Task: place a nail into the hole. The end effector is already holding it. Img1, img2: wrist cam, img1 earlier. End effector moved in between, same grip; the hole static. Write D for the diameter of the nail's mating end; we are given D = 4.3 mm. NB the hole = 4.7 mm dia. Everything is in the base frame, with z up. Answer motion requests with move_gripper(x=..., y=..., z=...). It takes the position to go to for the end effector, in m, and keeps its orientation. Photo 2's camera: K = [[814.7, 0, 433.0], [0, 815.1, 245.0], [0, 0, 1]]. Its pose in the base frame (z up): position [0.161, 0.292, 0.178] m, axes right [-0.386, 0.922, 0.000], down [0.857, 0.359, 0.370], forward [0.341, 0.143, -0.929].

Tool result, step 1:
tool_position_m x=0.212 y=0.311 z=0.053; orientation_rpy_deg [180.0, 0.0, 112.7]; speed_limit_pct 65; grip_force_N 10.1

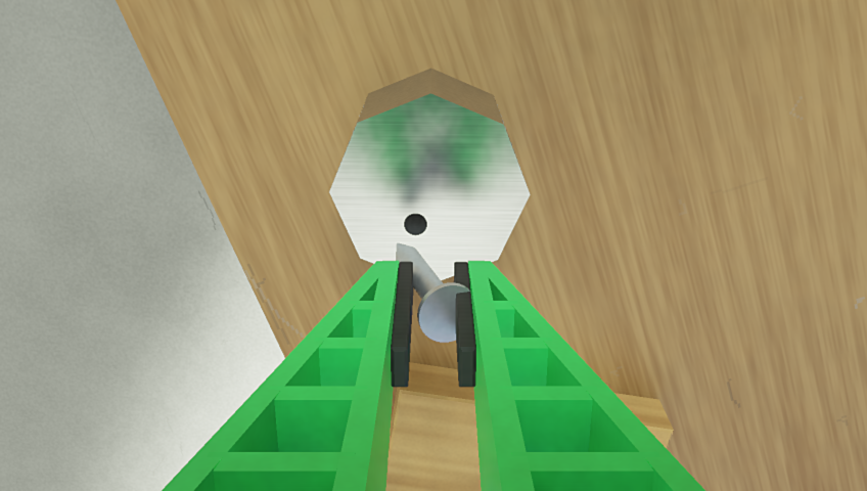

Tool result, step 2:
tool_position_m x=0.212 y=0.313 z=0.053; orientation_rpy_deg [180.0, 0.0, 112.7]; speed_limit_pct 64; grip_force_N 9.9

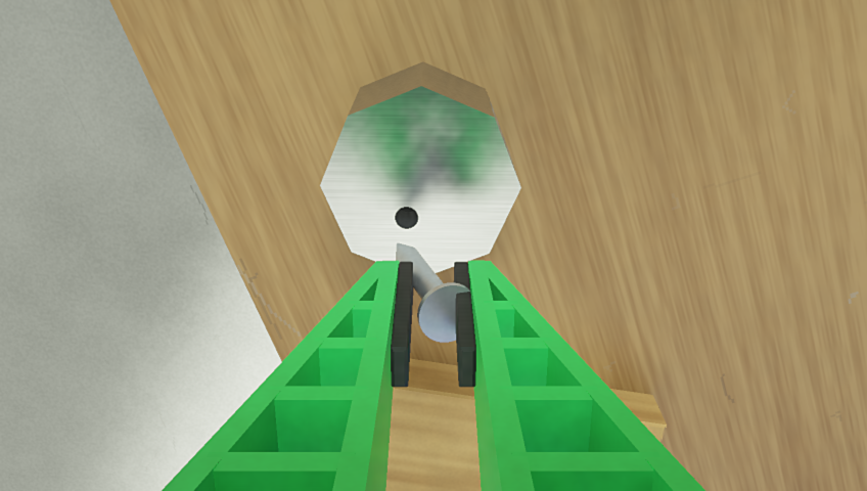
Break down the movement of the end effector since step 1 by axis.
x=0.000 y=0.002 z=0.000
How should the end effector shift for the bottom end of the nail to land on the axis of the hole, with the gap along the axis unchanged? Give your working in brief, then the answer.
Now at x=0.212 y=0.313 z=0.053
Move by x=-0.002 y=0.001 z=0.000
x: 0.212 - 0.002 = 0.210
y: 0.313 + 0.001 = 0.314
z: 0.053 + 0.000 = 0.053
Final answer: move_gripper(x=0.210, y=0.314, z=0.053)
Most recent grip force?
9.9 N
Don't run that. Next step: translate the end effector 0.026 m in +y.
move_gripper(x=0.212, y=0.339, z=0.053)
